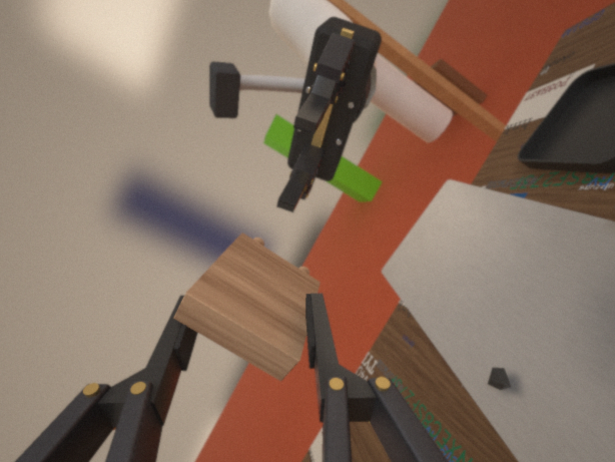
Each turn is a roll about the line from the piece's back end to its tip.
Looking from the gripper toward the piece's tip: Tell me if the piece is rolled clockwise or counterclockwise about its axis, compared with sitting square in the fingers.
clockwise
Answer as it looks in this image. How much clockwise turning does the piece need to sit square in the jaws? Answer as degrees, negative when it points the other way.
-31
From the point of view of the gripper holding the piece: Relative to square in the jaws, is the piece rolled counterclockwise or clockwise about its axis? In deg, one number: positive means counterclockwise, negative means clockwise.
-31
